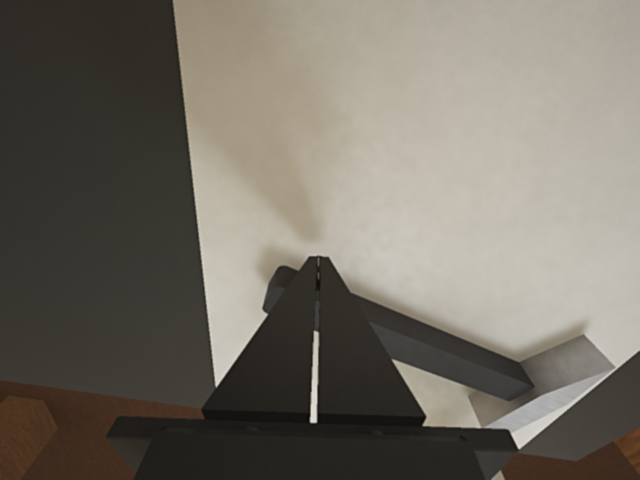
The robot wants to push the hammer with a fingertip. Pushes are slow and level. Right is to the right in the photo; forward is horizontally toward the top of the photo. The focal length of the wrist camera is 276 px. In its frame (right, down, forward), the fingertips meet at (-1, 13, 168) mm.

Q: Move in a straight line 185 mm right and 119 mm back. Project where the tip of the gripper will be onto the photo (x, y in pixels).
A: (541, 379)

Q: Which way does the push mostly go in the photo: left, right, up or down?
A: right

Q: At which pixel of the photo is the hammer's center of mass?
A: (512, 387)

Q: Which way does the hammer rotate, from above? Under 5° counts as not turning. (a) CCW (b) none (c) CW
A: c

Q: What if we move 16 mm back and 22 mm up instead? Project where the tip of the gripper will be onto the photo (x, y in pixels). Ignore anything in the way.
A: (318, 306)

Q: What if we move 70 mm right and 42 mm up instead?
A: (463, 316)

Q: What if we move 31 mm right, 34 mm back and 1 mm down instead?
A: (364, 301)
